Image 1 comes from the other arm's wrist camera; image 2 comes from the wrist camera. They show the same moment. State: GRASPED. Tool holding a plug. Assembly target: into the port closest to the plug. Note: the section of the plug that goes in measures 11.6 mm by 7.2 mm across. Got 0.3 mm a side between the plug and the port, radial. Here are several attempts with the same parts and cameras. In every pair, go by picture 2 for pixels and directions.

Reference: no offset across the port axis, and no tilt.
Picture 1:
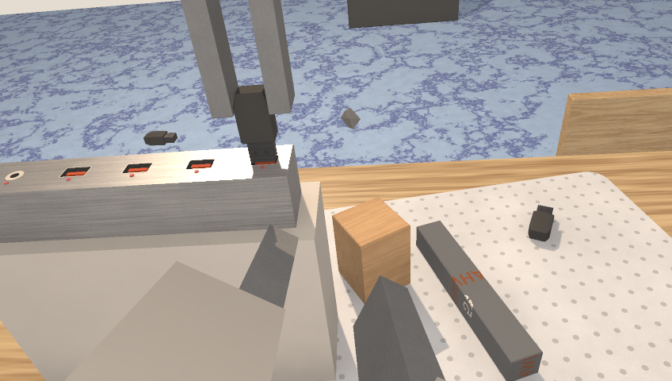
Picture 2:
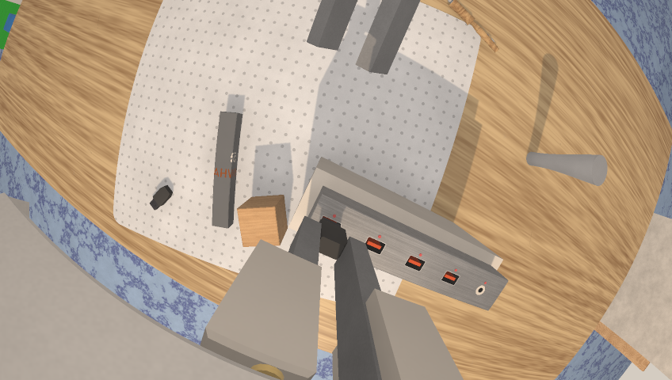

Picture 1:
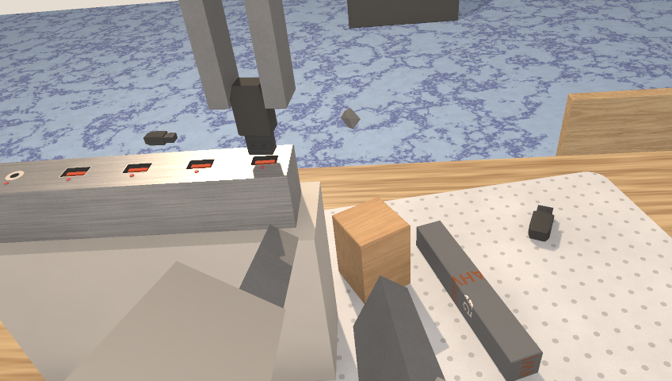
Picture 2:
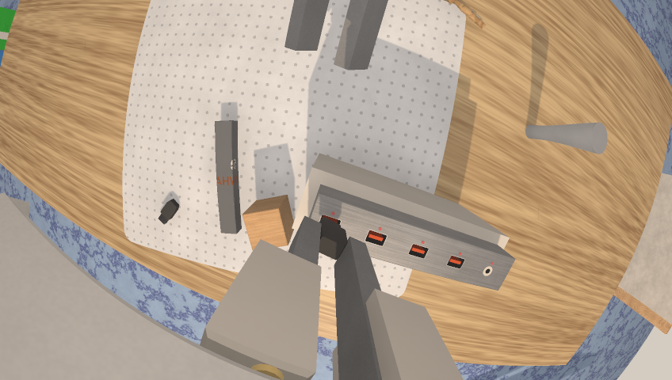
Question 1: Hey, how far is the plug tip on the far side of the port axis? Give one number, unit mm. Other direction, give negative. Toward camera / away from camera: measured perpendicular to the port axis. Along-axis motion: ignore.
0.0
